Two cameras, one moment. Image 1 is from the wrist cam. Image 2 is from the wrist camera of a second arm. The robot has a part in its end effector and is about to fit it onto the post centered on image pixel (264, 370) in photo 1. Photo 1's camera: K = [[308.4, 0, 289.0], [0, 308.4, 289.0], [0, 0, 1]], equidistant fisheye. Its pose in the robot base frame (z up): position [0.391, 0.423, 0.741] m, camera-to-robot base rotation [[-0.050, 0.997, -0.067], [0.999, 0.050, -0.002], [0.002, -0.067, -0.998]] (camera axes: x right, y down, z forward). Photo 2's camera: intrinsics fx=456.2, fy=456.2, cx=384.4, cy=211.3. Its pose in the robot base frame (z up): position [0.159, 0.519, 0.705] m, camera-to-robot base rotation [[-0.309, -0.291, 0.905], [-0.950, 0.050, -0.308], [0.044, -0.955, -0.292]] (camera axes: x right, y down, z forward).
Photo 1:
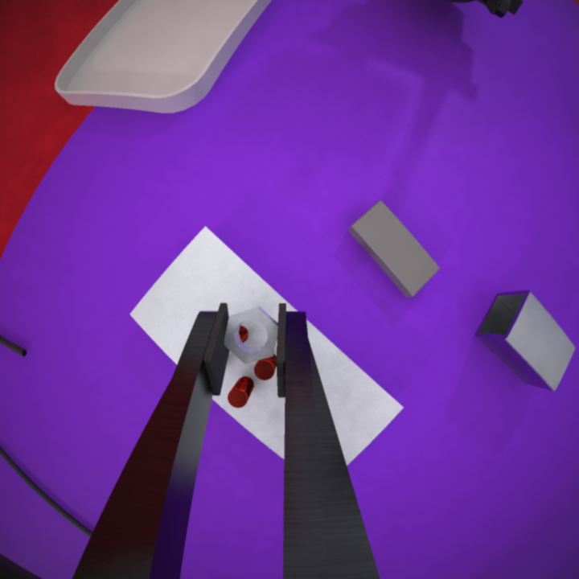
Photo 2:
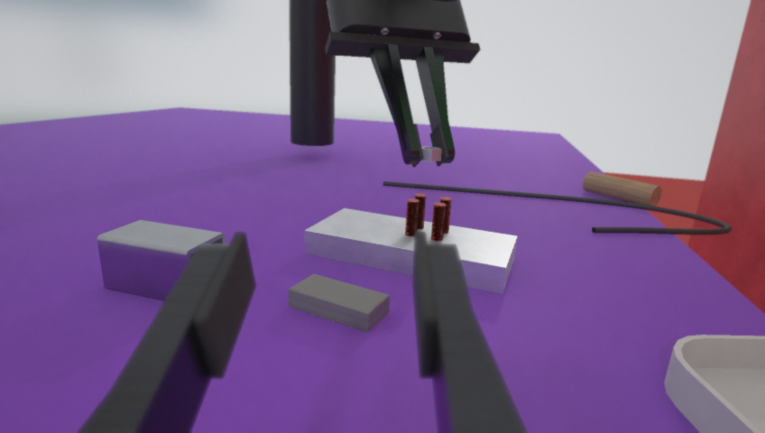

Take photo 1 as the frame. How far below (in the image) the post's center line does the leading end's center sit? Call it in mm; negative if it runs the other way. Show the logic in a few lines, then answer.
Leading end at (254, 332), post at (264, 370)
Gap along the axis ≈ 28.5 mm
Pushed straight on, it lands at (262, 327)
Its miss has a component of 43.4 px up in the image
Scale that way ≈ 2.71 px/mm
Offset = 43.4 / 2.71 = 16.0 mm
Answer: -16.0
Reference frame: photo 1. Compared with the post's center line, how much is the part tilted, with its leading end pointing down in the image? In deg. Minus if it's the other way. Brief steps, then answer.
Leading end at (254, 332)
10 mm back along its center line: (249, 337)
If it were straight, that would be at (249, 335)
The difference has a component of 2.0 px down in the image
At about 4.16 px/mm, that's 2.0 / 4.16 = 0.5 mm
Its tail end leans asin(0.5 / 10) = 3° that way, so its leading end points up in the image
Answer: -3
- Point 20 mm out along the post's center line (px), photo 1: (259, 383)
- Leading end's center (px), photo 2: (428, 159)
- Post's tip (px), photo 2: (413, 200)
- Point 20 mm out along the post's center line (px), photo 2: (415, 168)
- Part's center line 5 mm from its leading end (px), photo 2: (428, 151)
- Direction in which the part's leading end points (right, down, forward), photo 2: [-0.03, 0.97, 0.25]
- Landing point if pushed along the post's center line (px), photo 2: (424, 207)
